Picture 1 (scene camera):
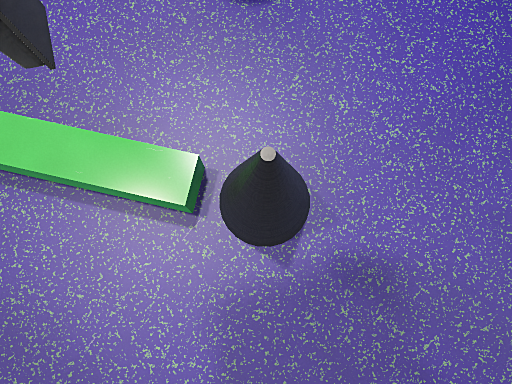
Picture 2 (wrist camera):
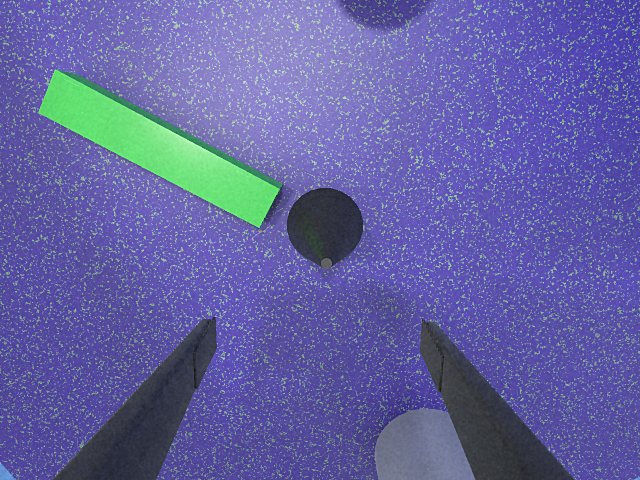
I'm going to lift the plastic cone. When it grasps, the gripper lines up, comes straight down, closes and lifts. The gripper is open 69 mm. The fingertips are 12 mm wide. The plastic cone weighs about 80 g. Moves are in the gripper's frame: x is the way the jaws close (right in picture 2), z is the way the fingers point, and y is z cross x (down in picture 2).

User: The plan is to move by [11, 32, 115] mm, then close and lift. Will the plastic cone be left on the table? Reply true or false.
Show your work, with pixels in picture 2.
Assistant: Open fingertips: [279, 300] and [395, 302]
Their height above the table: 72 mm
Way in: clear.
Between the pads: nothing. They close 16 mm to the side of it.
Answer: true
